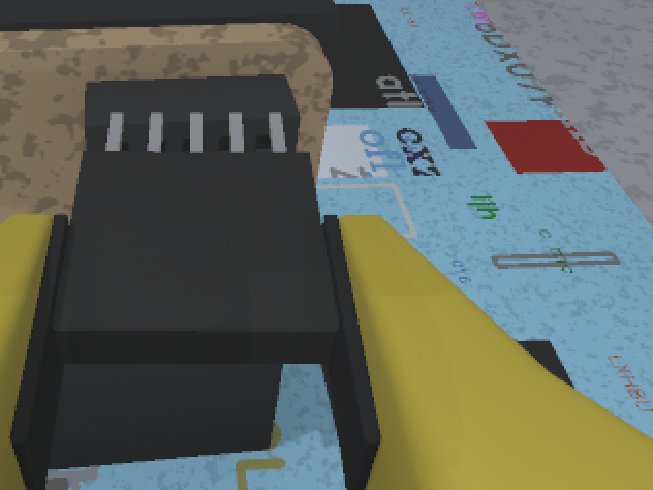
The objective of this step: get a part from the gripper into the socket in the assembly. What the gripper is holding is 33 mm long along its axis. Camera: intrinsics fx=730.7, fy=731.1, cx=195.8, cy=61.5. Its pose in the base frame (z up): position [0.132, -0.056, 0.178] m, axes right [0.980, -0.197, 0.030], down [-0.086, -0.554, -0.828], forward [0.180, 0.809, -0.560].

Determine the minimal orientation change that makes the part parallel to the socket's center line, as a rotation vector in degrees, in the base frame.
[-3, 0, 6]
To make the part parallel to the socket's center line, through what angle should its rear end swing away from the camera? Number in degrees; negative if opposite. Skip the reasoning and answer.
-2
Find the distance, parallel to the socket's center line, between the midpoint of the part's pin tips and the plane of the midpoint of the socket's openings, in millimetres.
2.9 mm
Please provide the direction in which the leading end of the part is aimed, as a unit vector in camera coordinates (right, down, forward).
[0.00, -0.61, 0.79]
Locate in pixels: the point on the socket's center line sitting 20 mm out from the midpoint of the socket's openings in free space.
(211, 260)
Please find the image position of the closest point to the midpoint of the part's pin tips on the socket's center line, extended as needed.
(195, 160)
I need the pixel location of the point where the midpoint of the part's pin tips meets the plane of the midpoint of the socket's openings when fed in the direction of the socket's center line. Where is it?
(193, 103)
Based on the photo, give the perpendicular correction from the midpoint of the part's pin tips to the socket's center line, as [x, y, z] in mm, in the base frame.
[0.2, 0.0, -7.6]
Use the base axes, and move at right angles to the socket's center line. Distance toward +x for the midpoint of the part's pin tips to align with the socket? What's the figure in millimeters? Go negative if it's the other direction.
0.2
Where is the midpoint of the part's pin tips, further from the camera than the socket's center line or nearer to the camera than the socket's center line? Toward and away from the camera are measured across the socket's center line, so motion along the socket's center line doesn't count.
Nearer
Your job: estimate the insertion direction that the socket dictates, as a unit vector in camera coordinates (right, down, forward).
[-0.11, -0.56, 0.82]
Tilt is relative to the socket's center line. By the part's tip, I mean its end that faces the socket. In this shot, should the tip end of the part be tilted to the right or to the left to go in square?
It should be tilted to the left.
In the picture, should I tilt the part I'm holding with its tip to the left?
Yes
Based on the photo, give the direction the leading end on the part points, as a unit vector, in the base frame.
[0.20, 0.98, 0.06]
